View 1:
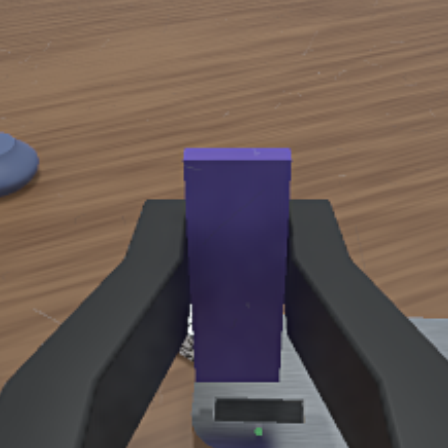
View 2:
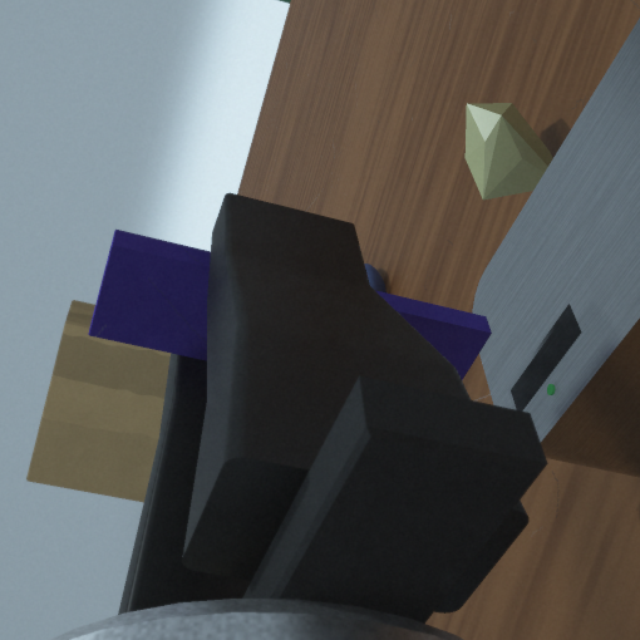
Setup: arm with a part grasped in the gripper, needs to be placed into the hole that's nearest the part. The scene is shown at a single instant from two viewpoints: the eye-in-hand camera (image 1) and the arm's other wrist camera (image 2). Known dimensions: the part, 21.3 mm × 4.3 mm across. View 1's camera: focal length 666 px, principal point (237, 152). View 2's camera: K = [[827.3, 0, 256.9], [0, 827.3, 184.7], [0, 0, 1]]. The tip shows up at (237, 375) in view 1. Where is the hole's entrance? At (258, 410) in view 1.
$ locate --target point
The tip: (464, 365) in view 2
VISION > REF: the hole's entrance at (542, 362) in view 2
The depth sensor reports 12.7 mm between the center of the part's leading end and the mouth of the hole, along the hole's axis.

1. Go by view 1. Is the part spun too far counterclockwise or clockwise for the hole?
Counterclockwise
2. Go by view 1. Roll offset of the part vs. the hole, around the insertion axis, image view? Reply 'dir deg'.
ccw 2.0
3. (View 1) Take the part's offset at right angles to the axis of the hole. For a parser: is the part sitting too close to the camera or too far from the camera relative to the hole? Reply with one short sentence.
It is too far from the camera.
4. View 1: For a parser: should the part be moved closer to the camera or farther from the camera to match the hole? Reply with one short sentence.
It should be moved closer to the camera.
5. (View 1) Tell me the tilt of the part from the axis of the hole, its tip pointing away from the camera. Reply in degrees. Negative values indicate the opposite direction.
0.0
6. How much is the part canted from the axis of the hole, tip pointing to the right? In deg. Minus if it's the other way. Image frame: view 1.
0.0
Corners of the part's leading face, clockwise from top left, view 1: (196, 369), (278, 369), (279, 382), (195, 382)
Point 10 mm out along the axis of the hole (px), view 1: (259, 386)
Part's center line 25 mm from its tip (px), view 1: (237, 307)
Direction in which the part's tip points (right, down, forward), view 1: [0.00, 0.83, 0.55]
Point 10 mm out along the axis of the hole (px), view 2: (492, 351)
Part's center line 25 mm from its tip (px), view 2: (338, 336)
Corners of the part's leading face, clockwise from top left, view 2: (486, 316), (492, 333), (443, 411), (439, 394)
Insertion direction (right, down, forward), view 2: [0.96, 0.24, 0.16]
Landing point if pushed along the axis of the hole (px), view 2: (526, 379)
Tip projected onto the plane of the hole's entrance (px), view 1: (237, 406)
